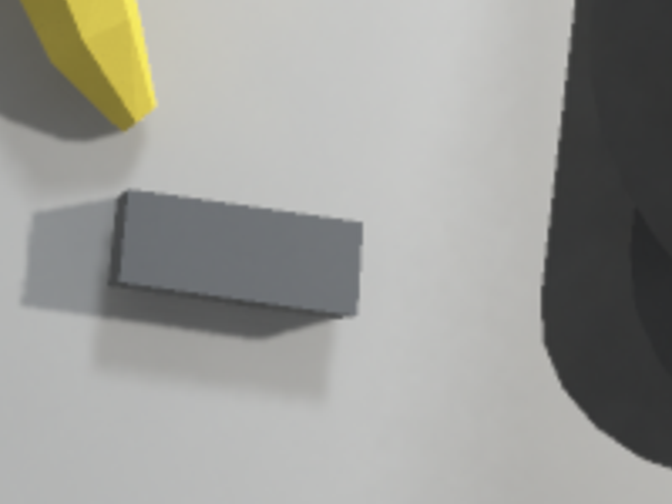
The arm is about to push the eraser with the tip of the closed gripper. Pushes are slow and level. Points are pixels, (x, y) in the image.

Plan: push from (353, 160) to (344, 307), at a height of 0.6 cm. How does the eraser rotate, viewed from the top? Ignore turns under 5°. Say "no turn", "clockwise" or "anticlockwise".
clockwise

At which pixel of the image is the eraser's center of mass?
(233, 254)

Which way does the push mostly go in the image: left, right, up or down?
down
